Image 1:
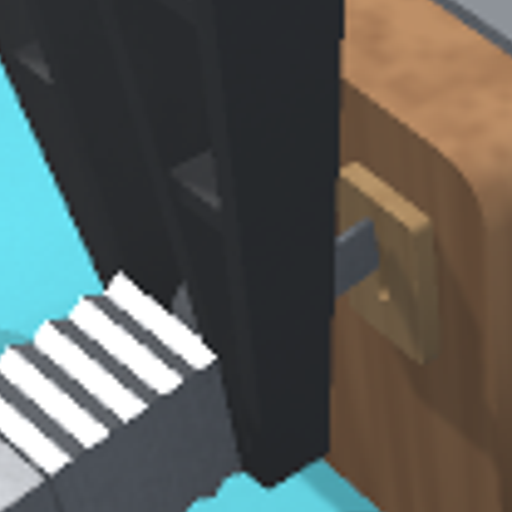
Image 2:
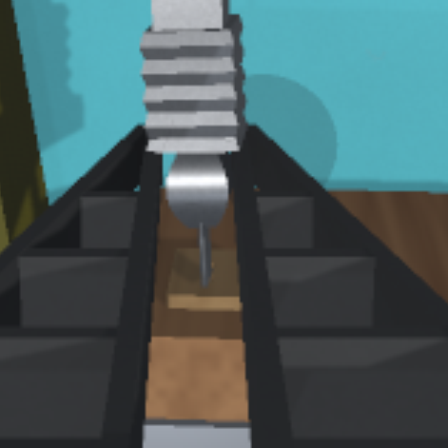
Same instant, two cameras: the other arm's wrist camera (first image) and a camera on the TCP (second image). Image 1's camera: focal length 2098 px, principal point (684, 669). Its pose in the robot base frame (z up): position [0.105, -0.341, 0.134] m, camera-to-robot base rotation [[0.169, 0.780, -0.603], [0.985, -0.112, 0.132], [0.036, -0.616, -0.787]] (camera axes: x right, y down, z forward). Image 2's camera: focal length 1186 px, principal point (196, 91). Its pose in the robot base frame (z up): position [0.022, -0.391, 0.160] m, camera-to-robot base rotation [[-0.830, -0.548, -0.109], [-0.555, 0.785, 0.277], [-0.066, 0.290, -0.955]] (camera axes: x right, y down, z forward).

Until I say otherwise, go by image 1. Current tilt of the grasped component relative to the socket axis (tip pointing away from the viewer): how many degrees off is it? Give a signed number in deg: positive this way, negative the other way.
-1

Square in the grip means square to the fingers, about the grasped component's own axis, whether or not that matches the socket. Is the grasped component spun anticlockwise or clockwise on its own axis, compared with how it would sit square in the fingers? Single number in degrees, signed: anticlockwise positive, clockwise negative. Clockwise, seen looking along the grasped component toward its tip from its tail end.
-7

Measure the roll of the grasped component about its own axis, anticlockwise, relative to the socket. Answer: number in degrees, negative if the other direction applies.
-3

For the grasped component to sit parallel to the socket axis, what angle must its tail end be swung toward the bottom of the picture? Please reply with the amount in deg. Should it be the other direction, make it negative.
-5

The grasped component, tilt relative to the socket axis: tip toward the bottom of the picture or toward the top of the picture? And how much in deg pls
up, 5°

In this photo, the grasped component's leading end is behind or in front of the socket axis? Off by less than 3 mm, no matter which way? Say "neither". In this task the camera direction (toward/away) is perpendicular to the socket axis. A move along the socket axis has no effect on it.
neither
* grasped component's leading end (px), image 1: (373, 242)
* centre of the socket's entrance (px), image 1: (379, 270)
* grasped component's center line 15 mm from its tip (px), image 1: (196, 367)
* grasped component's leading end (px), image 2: (206, 279)
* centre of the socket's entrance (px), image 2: (208, 271)
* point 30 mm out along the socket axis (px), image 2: (208, 8)
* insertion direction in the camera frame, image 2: [0.00, 0.96, 0.29]
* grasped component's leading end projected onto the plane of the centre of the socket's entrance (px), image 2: (206, 282)
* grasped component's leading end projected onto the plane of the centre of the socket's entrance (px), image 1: (377, 240)

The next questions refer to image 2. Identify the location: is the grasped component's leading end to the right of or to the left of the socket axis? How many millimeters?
left, 0.2 mm
